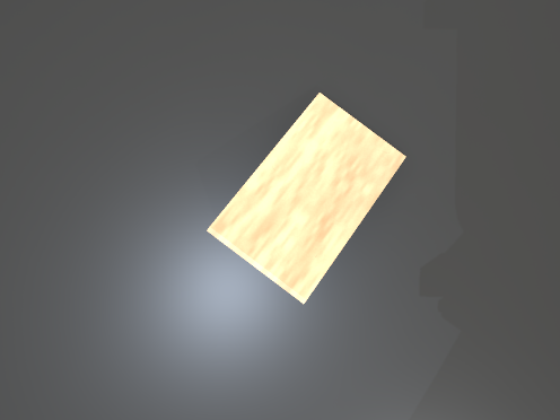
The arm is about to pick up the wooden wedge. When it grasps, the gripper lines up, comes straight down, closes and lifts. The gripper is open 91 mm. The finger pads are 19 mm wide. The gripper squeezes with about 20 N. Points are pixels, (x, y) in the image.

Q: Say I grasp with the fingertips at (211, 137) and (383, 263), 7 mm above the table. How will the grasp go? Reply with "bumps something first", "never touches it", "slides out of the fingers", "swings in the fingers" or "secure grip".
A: secure grip
